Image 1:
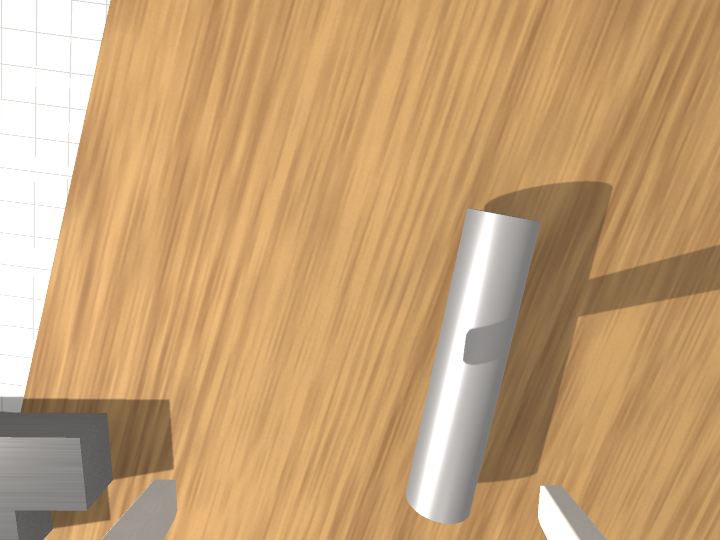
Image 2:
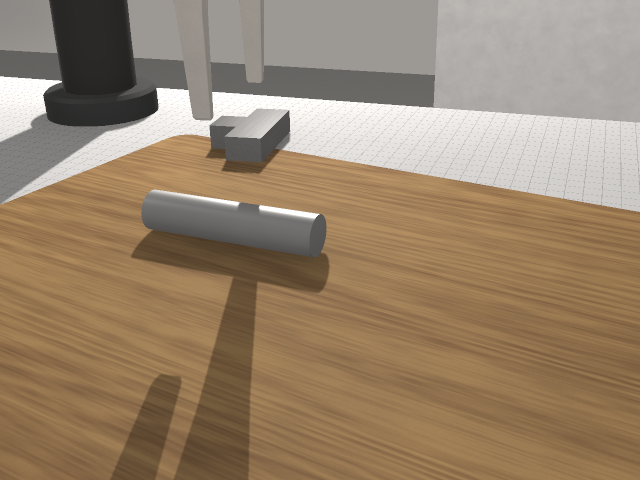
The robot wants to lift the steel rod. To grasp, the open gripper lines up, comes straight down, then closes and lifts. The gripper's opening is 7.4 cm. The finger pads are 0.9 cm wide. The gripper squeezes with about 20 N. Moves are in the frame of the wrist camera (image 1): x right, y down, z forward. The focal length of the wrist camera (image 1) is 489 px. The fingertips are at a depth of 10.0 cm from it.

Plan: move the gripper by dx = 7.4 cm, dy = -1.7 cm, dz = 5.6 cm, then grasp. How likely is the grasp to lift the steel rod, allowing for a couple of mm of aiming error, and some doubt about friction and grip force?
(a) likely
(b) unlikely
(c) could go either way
b
